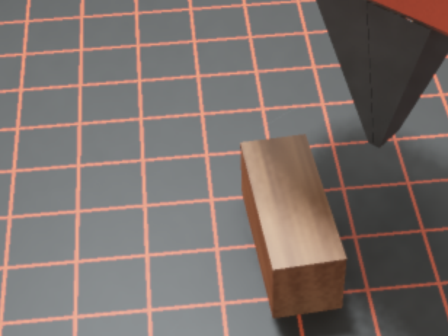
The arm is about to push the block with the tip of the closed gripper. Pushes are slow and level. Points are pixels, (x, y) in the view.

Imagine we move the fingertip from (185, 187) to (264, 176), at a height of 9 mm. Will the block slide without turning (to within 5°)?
No
